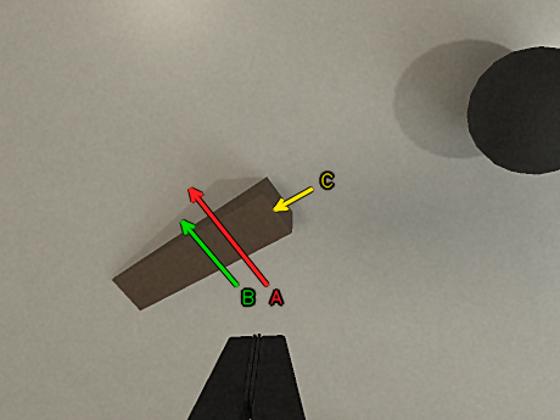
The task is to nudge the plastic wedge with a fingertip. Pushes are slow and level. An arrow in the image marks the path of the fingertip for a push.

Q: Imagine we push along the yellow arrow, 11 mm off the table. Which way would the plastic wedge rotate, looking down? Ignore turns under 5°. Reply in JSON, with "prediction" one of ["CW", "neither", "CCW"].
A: {"prediction": "neither"}
